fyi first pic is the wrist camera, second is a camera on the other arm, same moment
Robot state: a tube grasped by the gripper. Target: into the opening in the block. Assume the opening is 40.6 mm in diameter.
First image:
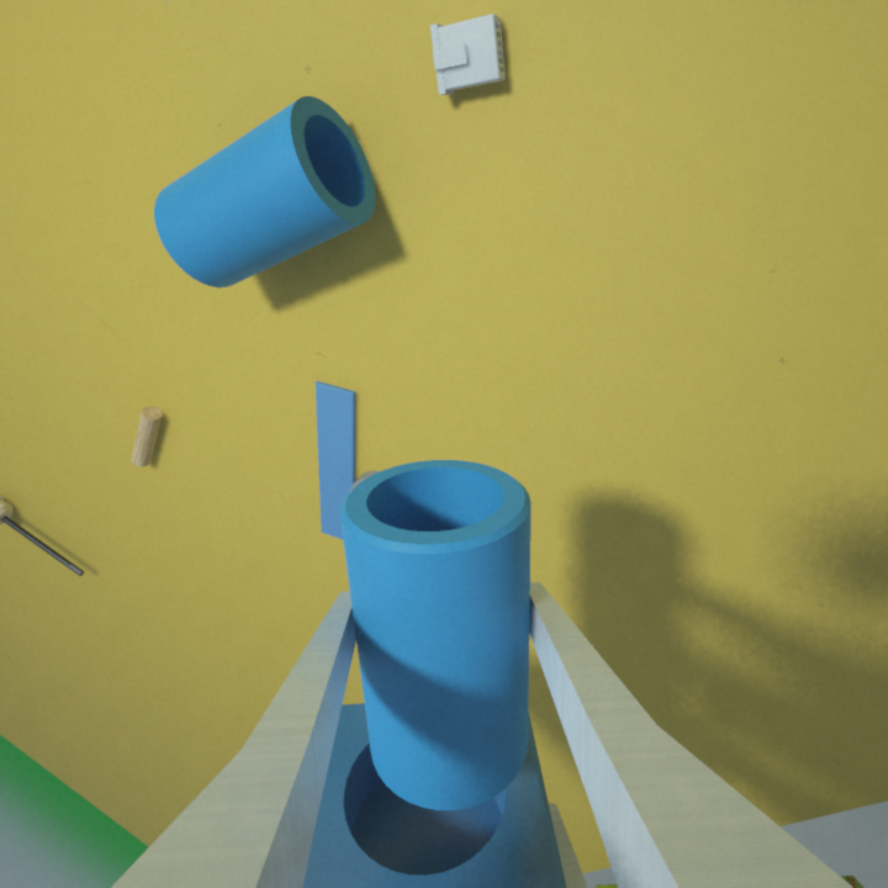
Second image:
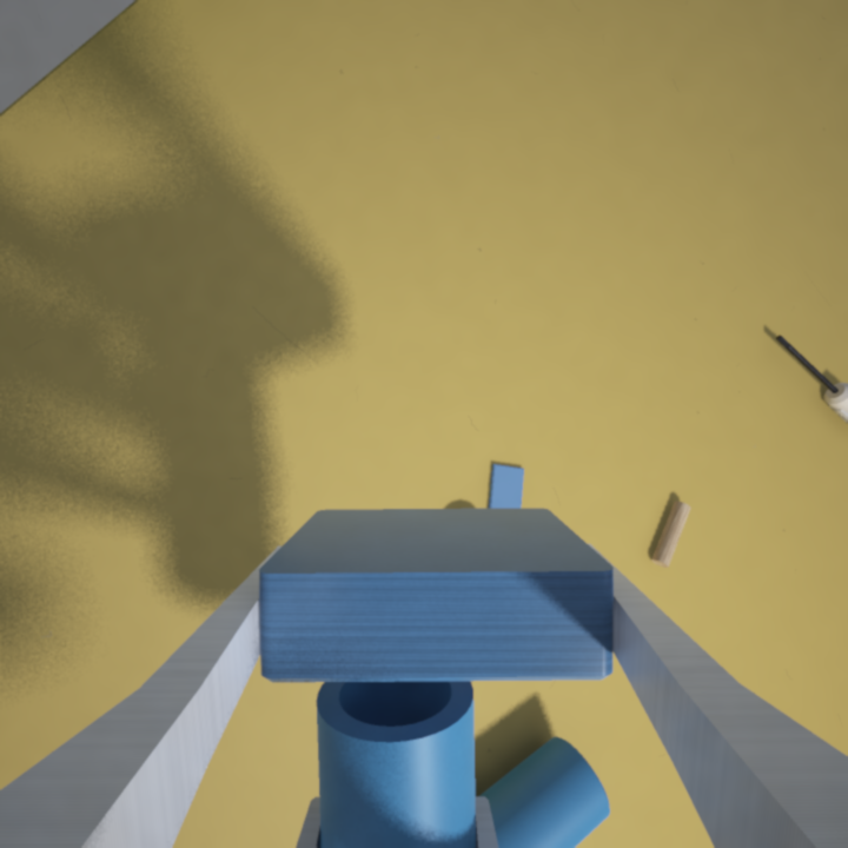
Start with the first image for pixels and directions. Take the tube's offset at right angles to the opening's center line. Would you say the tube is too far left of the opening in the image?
No

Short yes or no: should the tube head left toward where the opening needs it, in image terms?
Yes

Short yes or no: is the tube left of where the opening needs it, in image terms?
No
